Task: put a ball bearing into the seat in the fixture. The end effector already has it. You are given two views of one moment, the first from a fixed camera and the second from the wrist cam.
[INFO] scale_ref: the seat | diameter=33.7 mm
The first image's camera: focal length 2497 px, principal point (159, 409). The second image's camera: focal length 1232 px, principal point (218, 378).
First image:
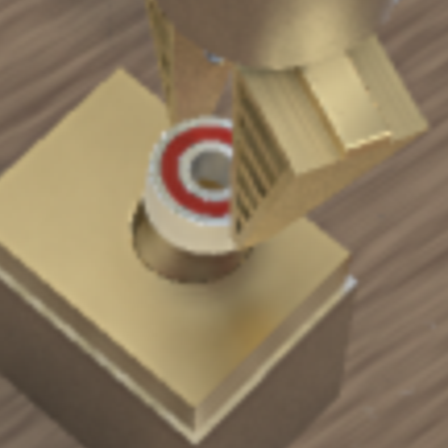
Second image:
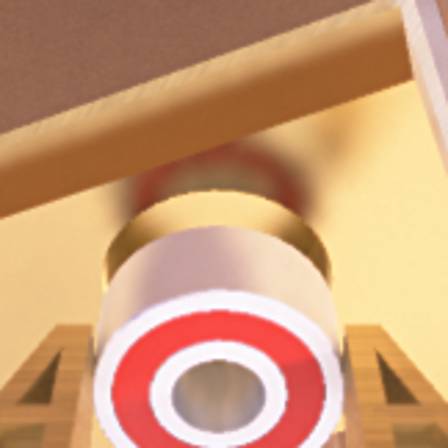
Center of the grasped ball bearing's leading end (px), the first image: (205, 199)
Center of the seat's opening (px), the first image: (192, 226)
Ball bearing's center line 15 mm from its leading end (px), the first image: (213, 171)
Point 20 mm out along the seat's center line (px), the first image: (192, 193)
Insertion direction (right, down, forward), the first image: [0.01, 0.38, 0.93]
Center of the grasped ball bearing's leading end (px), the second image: (217, 327)
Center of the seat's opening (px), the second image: (217, 283)
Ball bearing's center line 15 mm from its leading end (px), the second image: (218, 394)
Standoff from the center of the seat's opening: 13 mm
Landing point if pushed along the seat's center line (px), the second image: (217, 264)
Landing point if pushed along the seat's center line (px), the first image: (205, 221)

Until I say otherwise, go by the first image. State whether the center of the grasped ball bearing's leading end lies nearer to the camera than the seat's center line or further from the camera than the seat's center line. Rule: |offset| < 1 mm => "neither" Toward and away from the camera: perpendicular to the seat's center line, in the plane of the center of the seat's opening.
Further

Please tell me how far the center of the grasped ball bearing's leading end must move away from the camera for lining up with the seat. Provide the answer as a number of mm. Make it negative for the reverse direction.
-2

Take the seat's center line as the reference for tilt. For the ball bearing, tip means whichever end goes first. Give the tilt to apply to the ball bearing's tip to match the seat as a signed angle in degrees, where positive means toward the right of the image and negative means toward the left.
+7°

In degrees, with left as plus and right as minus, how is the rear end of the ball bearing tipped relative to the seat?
-7°

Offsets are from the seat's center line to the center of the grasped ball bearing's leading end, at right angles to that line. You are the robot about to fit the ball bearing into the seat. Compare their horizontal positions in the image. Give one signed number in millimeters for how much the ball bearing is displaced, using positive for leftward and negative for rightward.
-3 mm

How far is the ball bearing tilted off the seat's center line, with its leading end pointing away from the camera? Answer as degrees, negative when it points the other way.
-3
